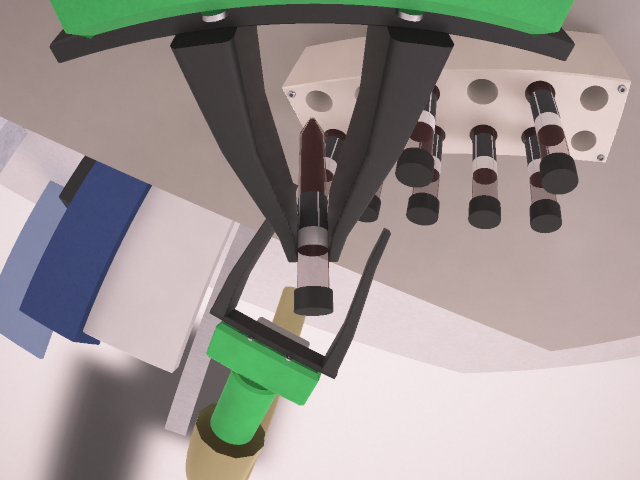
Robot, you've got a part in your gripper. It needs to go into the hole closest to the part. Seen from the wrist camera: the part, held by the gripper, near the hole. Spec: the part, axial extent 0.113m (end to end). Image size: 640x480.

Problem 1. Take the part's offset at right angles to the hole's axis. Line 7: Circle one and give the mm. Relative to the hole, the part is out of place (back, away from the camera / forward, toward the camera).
Forward, toward the camera, 1.8 mm
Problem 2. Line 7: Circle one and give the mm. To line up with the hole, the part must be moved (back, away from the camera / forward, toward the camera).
Back, away from the camera, 1.8 mm
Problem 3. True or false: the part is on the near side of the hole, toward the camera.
True
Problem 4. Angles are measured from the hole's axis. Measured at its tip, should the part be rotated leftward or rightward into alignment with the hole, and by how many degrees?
Rightward, 16°
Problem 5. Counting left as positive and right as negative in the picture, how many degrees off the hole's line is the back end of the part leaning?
-16°
